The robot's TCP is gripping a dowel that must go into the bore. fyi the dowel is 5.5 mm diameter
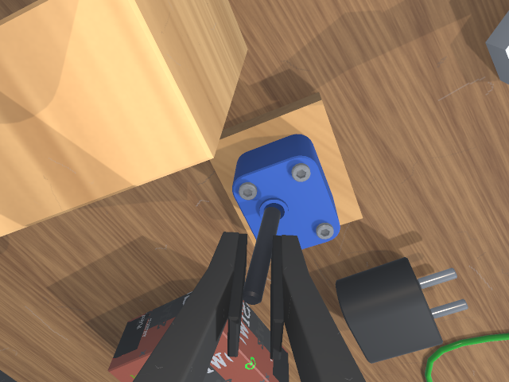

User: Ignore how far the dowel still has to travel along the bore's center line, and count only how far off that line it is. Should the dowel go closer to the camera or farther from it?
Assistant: Farther
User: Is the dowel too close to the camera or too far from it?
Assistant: Too close
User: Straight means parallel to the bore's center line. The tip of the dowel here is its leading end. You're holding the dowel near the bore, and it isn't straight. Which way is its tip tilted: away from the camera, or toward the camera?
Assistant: toward
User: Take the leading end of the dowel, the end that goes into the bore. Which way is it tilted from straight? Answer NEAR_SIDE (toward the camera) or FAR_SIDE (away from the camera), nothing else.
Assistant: NEAR_SIDE
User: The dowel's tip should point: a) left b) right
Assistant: a
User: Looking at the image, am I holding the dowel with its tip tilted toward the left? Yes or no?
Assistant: No
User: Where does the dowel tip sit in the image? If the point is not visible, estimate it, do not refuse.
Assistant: [272, 211]
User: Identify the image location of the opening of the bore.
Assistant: [273, 212]
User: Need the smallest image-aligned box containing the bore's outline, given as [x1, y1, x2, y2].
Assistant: [263, 202, 284, 220]
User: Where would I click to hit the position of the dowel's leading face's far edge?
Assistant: [273, 216]
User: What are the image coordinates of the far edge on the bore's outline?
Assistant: [273, 220]
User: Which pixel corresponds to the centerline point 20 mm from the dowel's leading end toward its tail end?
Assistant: [261, 258]
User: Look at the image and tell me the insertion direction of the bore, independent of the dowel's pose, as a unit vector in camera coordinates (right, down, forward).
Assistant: [0.05, -0.50, 0.87]
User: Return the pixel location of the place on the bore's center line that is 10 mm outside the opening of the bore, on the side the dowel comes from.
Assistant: [273, 229]
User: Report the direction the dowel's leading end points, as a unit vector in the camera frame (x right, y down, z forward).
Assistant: [0.20, -0.64, 0.74]
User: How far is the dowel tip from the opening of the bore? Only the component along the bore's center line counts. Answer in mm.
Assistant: 4 mm
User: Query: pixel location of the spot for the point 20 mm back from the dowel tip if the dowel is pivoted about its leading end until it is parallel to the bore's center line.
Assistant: [272, 249]
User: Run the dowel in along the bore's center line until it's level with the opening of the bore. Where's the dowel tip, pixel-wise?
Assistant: [272, 205]
